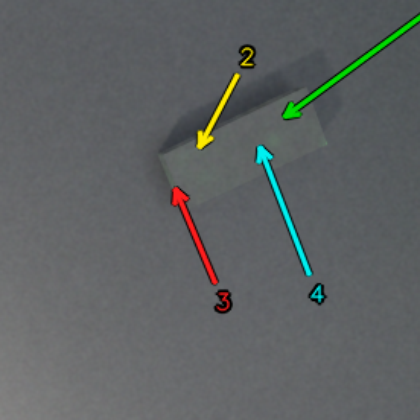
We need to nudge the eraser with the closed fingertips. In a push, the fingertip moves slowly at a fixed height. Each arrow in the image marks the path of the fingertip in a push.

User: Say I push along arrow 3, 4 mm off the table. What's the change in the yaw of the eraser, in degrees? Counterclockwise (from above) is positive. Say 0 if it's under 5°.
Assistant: -18

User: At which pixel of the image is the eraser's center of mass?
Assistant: (240, 149)

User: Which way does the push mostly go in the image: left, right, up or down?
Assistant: up

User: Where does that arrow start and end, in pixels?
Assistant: From (214, 282) to (175, 189)
